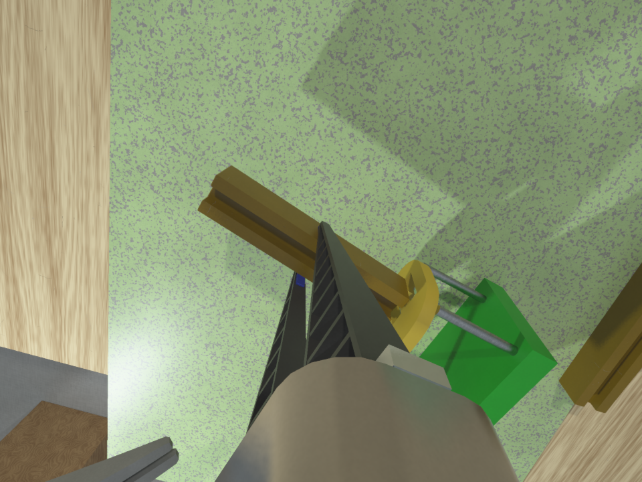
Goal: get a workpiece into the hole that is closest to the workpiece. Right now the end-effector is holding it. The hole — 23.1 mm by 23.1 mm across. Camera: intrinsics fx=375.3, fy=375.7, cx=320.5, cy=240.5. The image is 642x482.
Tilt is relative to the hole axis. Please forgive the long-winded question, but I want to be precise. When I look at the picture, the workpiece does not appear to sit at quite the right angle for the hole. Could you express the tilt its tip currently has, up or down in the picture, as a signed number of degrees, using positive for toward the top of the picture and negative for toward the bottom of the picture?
-5°
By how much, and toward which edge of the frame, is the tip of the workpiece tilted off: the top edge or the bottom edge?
5° toward the bottom edge
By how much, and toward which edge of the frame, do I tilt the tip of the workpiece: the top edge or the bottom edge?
5° toward the top edge
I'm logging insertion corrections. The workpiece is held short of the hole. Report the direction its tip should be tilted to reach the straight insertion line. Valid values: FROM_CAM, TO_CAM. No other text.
TO_CAM
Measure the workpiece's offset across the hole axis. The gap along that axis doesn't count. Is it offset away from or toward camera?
Toward
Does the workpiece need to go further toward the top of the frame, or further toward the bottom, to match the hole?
Further toward the top
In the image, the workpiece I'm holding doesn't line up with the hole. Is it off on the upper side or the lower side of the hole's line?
lower
